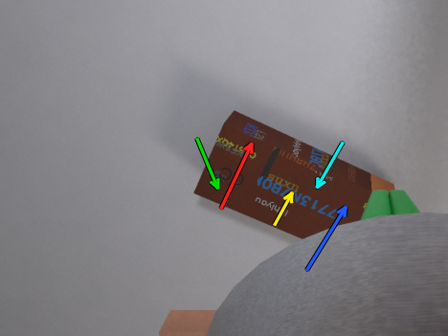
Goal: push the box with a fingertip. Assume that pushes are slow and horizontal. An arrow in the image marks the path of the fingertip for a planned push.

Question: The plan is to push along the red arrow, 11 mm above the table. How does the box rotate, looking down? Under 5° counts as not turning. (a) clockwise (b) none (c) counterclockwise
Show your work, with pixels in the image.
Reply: The push goes from (221, 207) to (251, 143).
In the image, it goes mostly up.
The center of mass is at (297, 188).
The push's line passes left of the center of mass.
Pushing up, left of the center of mass, turns it clockwise.
Answer: a
